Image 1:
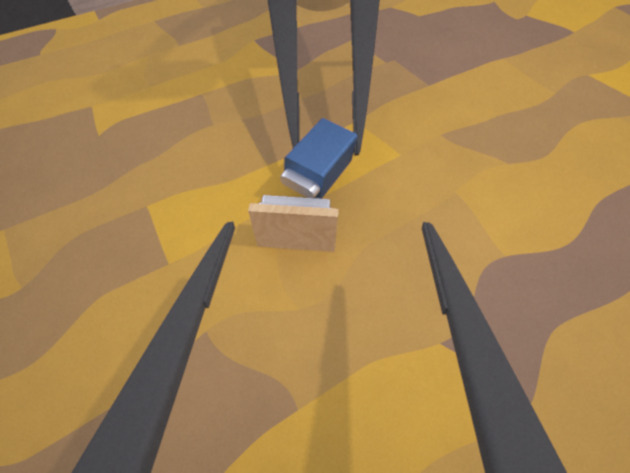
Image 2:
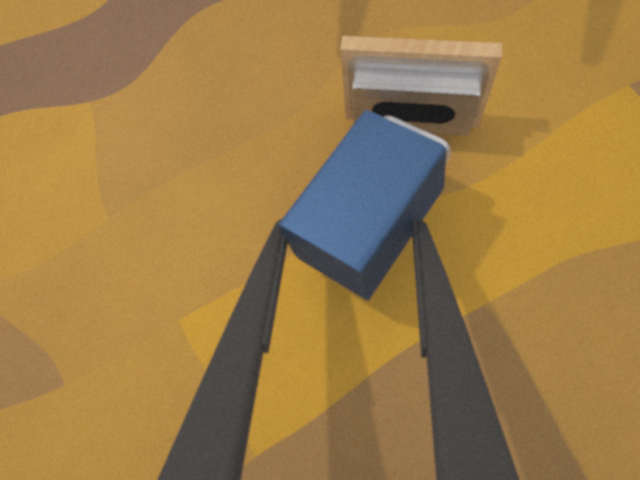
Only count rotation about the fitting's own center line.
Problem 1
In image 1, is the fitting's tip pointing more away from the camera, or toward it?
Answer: Toward

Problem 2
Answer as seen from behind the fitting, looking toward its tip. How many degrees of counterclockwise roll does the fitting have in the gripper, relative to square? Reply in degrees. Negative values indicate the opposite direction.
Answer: 6

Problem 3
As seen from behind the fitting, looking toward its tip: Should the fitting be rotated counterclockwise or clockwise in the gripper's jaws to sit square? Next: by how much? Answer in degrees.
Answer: Clockwise, 6 degrees
